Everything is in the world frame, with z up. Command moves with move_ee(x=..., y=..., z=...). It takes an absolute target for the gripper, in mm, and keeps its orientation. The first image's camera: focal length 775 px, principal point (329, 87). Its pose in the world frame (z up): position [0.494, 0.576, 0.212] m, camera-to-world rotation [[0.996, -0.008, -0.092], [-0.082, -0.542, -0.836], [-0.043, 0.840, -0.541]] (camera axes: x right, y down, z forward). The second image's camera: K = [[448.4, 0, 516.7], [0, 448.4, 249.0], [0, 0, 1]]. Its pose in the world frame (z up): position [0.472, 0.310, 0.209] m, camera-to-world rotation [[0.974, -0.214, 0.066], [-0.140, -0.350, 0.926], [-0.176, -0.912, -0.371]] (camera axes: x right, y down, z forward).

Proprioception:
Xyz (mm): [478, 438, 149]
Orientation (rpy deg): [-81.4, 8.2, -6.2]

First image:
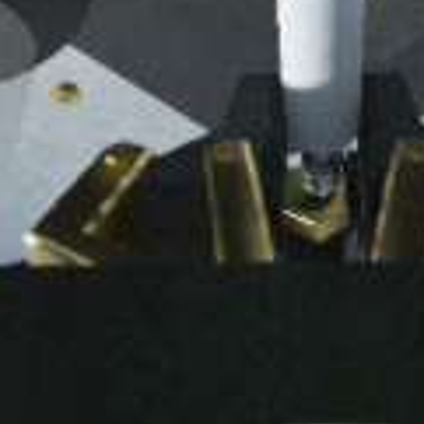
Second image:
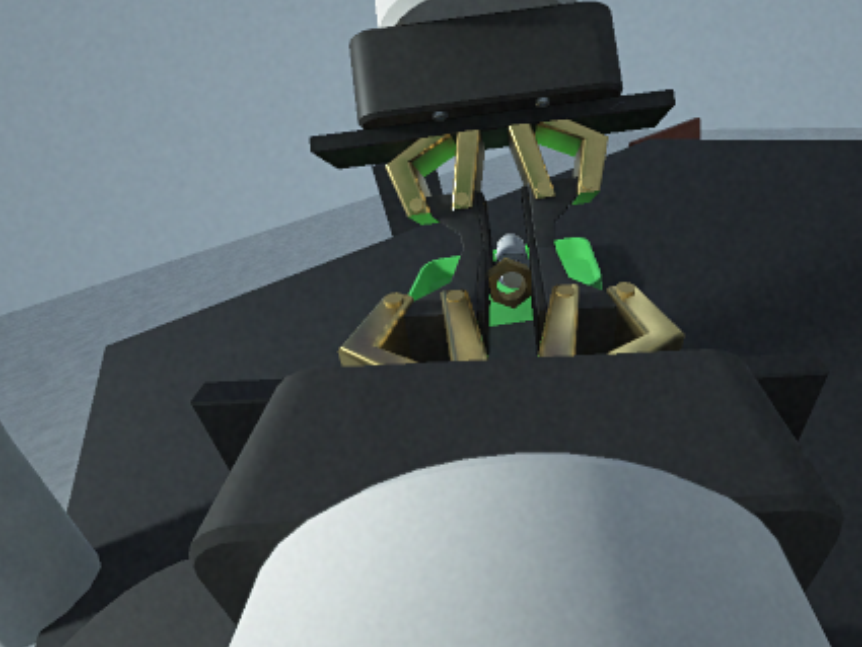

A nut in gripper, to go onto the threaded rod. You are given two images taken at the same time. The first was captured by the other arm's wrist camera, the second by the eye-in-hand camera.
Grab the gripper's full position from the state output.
[478, 438, 149]

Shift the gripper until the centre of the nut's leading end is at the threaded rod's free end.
move_ee(x=480, y=441, z=148)

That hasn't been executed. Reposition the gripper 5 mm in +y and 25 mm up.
move_ee(x=478, y=443, z=174)

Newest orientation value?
[-81.4, 8.2, -6.2]
